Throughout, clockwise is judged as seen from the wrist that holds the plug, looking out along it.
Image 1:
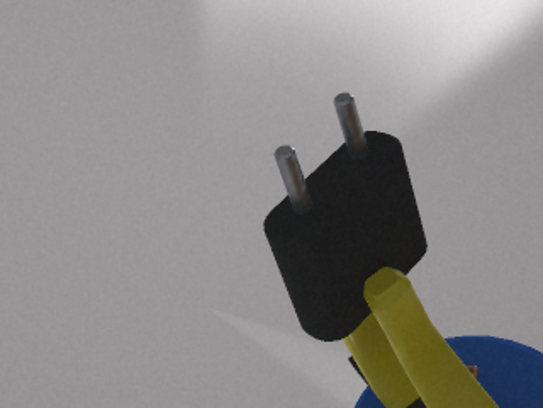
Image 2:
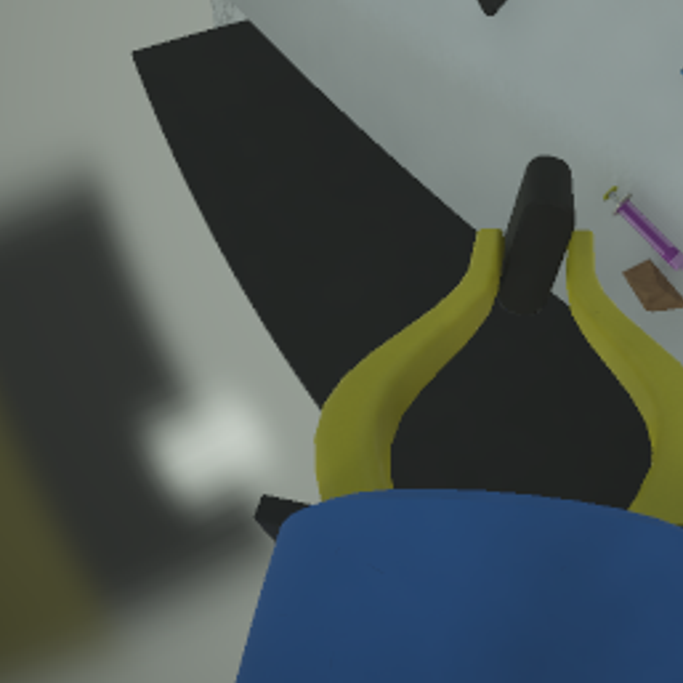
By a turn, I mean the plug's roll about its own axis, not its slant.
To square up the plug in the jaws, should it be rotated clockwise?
no
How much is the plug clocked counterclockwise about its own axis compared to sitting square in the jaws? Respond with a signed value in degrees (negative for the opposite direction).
-18
